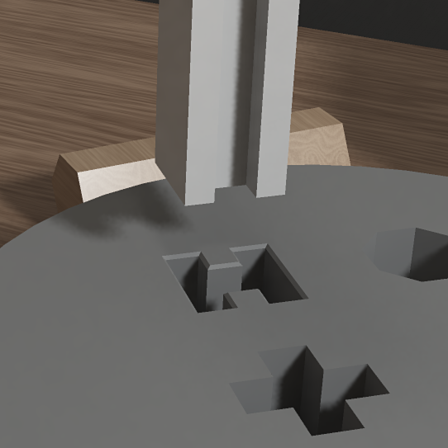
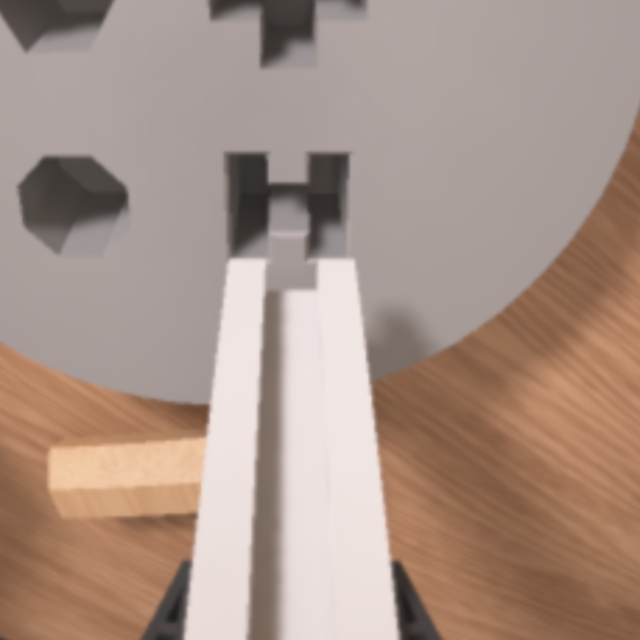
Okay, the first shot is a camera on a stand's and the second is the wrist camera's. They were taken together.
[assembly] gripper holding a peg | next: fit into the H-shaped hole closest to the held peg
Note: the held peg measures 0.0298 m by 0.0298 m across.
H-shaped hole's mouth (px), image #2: (288, 209)
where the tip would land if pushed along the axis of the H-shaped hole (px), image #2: (291, 258)
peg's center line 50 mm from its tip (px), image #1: (226, 14)

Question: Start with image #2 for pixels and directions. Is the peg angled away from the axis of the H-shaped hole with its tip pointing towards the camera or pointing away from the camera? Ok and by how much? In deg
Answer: towards, 1 degree

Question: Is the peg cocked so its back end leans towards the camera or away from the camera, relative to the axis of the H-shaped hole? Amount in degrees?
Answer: away, 1 degree
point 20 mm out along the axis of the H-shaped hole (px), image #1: (237, 216)
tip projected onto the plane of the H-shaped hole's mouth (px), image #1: (214, 252)
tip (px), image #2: (291, 311)

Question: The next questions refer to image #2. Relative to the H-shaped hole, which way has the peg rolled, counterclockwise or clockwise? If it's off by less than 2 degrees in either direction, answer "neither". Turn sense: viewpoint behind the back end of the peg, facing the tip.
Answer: neither
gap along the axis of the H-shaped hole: 25.1 mm
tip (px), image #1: (218, 178)
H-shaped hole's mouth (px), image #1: (233, 276)

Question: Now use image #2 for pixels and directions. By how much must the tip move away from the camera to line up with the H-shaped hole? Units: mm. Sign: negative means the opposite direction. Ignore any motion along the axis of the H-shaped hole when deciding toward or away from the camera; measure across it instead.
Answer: -15.0

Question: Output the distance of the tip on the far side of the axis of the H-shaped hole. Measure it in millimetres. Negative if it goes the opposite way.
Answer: +15.0

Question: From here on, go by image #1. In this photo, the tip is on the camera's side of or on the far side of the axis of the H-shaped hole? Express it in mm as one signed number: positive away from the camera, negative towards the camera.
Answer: +13.8

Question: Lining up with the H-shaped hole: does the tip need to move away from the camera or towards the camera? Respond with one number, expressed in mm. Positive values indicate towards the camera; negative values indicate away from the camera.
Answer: +13.8

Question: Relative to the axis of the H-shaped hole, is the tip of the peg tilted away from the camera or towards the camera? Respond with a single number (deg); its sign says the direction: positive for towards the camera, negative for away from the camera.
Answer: +1
